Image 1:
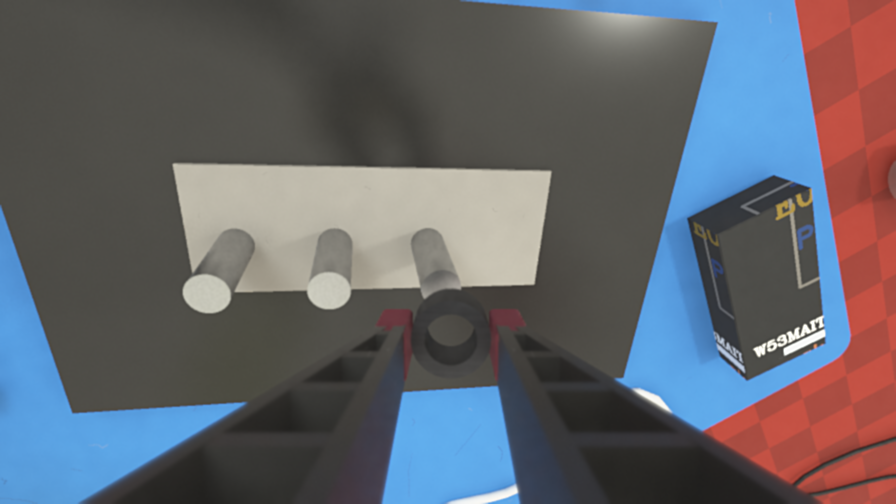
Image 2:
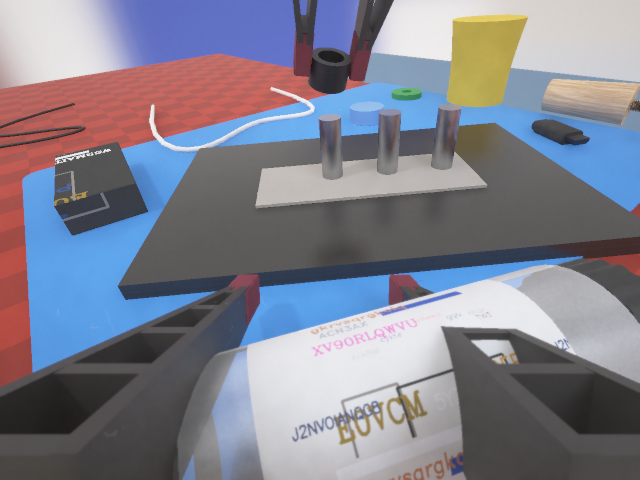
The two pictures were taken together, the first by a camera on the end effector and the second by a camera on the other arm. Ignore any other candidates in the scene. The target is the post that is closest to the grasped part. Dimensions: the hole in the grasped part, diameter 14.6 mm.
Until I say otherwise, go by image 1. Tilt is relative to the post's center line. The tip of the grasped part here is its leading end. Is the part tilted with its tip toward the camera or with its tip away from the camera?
It's tilted 18° with its tip away from the camera.
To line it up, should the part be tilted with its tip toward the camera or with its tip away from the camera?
Tilt it 18° with its tip toward the camera.
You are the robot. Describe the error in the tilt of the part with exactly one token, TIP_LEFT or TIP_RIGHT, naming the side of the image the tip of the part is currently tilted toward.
TIP_RIGHT
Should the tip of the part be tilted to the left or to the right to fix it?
The tip should be tilted to the left.
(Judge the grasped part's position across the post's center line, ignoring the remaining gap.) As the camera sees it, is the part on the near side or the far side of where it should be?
the far side
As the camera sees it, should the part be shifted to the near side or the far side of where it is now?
the near side
